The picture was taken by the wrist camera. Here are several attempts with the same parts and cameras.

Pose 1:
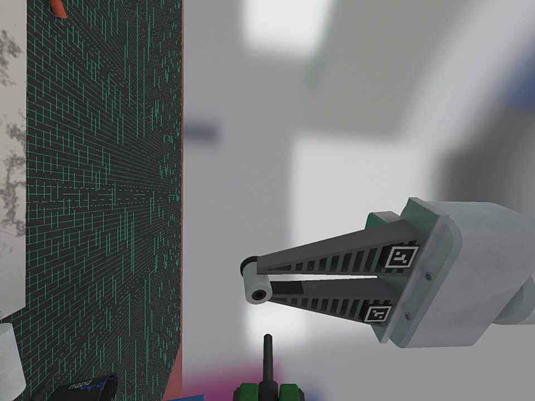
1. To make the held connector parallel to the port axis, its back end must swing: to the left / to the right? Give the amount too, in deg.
right, 11°

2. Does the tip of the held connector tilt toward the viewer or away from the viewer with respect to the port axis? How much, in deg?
away, 4°

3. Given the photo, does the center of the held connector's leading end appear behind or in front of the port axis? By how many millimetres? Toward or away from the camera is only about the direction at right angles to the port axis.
in front, 5.1 mm

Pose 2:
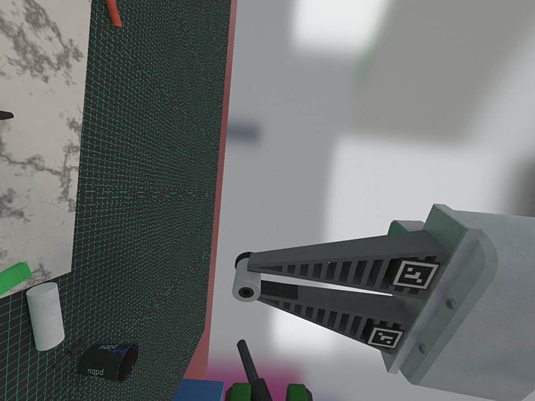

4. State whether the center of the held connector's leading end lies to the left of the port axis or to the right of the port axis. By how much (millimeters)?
right, 0.1 mm

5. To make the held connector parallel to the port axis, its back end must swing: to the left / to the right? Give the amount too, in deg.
left, 24°

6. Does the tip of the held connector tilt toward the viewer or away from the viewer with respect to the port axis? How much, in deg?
away, 11°

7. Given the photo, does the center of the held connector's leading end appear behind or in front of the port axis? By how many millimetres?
behind, 1.7 mm
